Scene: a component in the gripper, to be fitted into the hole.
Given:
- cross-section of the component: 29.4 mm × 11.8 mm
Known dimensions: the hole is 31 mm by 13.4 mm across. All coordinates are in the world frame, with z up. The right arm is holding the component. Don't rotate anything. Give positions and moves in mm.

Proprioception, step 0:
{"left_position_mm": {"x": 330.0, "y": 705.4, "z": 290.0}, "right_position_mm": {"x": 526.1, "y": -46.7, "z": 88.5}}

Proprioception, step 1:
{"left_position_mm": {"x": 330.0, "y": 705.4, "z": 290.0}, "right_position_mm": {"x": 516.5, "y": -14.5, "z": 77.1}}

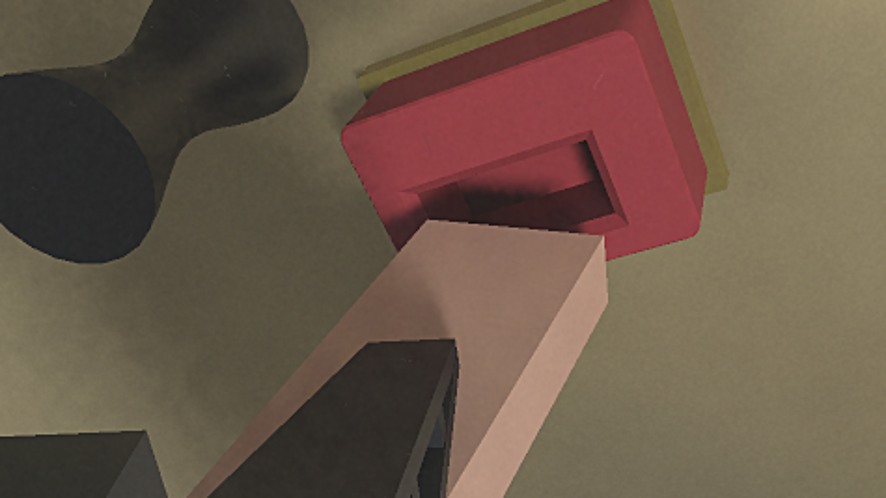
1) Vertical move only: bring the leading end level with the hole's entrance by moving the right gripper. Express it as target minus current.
{"x": 0.0, "y": 0.0, "z": -10.8}

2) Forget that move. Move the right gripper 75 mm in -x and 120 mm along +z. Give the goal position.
{"x": 441.5, "y": -14.5, "z": 197.1}
